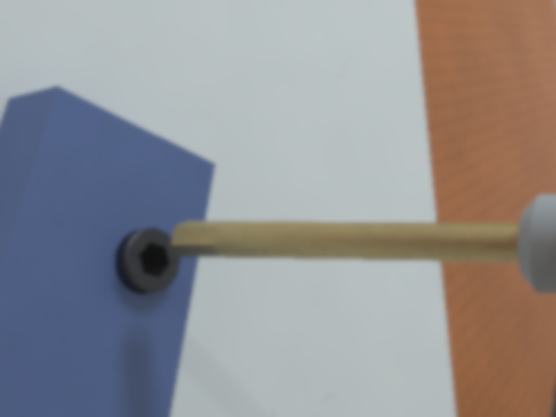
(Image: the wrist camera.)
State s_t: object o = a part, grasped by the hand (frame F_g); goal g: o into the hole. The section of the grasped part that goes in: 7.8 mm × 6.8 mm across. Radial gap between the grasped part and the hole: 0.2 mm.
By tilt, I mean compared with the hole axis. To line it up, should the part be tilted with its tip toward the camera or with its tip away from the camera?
Tilt it 6° with its tip away from the camera.
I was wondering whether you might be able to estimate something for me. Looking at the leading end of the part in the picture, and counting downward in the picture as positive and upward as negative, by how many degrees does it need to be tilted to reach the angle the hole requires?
+10°
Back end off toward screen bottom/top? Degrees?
Toward screen bottom, 10°
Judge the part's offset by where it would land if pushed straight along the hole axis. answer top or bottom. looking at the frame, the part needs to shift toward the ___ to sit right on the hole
bottom
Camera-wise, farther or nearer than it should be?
Nearer
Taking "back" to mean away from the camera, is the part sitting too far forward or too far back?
too far forward
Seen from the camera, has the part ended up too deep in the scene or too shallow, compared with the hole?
Too shallow
